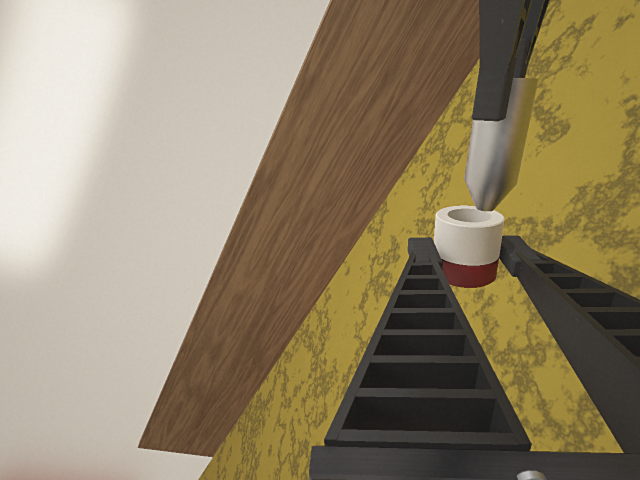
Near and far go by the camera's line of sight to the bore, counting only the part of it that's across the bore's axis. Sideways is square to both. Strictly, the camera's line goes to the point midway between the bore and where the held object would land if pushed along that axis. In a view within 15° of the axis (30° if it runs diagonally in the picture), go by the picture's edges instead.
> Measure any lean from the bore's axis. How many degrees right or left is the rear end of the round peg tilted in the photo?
3° right.
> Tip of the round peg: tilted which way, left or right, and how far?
3° to the left
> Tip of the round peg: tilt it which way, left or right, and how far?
3° to the right
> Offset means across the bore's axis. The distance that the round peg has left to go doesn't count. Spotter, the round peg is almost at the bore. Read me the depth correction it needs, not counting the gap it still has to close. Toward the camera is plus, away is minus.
-25 mm
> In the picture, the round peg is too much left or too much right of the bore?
Too much right
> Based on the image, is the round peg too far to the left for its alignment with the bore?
No
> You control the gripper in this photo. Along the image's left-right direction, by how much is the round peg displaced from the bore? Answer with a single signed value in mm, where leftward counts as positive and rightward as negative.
-5 mm
